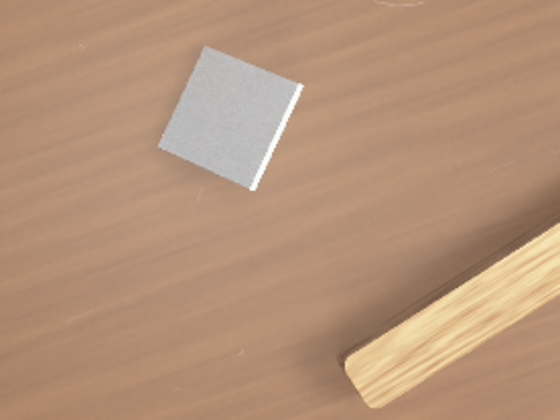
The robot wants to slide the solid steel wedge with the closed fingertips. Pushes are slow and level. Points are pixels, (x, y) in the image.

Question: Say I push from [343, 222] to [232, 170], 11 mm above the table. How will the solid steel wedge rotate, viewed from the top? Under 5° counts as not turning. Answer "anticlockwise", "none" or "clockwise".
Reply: clockwise
